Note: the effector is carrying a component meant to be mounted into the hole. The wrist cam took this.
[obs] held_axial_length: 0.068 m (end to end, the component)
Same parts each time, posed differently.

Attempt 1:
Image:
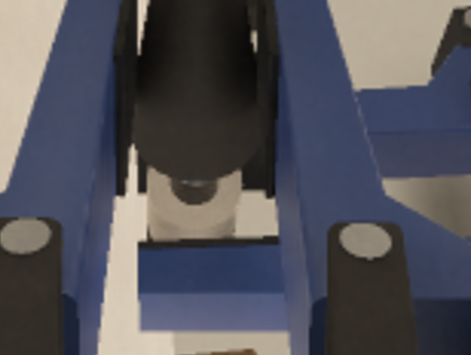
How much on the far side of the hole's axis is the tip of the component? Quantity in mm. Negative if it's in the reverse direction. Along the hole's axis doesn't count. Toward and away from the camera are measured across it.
-0.1
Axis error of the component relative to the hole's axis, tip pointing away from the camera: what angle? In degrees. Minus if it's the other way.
-7
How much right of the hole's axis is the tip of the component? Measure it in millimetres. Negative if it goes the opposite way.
0.0
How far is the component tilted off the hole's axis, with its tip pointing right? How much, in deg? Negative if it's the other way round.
2
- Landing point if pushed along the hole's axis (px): (194, 181)

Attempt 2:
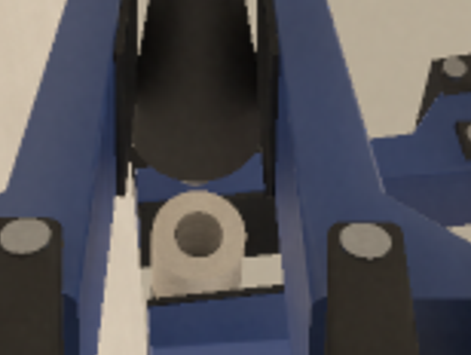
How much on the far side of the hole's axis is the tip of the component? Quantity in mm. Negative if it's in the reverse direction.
2.6
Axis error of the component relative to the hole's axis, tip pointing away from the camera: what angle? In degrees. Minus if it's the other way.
2
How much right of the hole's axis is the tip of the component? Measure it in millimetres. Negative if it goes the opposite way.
-1.1
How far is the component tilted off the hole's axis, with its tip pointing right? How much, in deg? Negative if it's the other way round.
1
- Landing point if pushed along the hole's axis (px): (192, 219)

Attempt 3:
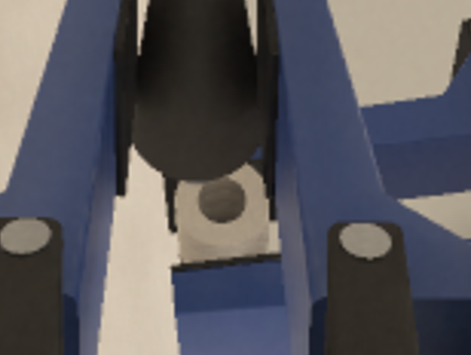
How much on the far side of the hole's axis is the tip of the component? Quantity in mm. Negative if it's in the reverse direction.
0.2
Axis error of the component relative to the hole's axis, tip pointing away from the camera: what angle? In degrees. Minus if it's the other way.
0
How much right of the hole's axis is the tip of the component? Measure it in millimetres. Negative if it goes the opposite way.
-4.0
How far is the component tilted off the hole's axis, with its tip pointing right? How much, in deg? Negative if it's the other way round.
-2
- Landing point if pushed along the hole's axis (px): (198, 199)

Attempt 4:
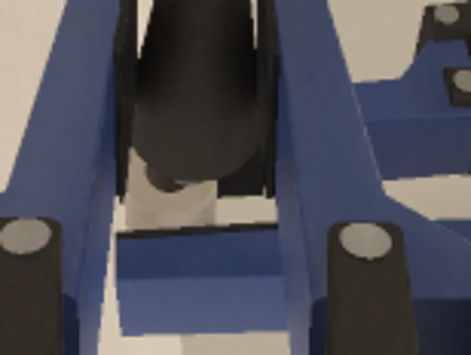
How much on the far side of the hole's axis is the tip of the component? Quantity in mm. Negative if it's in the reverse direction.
-2.8
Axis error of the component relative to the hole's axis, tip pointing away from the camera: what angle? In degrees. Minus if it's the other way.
0
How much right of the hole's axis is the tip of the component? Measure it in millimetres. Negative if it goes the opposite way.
3.3
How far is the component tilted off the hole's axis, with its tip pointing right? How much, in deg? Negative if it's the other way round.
-2
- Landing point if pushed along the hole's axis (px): (189, 184)

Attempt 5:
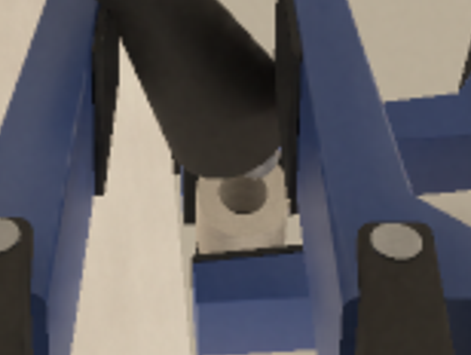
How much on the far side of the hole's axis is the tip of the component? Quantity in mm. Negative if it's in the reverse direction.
-1.0
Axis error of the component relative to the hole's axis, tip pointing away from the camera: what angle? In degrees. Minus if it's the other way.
3
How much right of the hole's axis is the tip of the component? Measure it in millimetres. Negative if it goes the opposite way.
2.2
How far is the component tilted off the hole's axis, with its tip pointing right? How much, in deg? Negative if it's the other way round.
21
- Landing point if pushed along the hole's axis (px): (256, 198)

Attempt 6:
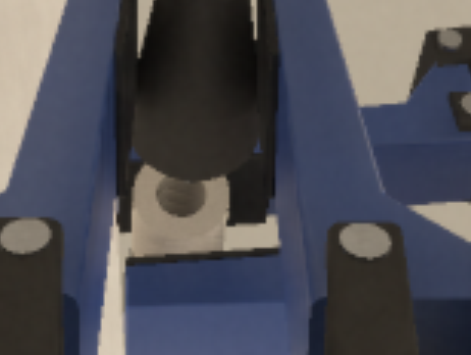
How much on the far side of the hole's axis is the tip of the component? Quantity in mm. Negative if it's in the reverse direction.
2.2
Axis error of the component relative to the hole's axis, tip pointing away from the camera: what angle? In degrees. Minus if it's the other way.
4
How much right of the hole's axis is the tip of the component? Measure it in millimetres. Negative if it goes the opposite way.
0.9
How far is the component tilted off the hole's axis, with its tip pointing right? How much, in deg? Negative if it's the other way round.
0
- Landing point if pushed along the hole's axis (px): (188, 182)

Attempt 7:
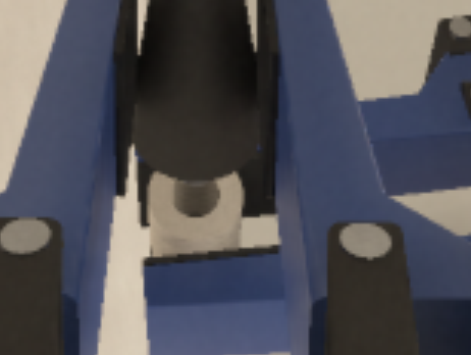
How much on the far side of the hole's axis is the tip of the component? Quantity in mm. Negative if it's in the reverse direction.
0.0
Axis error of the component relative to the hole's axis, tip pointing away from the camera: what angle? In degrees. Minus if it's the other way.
0
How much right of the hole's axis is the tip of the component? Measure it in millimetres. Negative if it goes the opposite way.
0.0
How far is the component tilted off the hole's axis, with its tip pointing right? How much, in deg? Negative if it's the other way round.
0
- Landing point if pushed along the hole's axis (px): (195, 194)

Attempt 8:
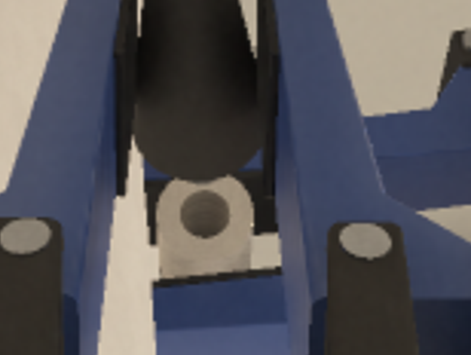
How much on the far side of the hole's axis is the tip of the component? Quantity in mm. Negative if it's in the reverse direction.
4.2
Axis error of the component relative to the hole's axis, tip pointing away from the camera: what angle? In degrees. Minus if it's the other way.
0
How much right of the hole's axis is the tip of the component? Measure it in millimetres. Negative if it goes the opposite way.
-0.4
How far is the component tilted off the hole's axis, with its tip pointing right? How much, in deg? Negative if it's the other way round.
2
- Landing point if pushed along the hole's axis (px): (202, 189)
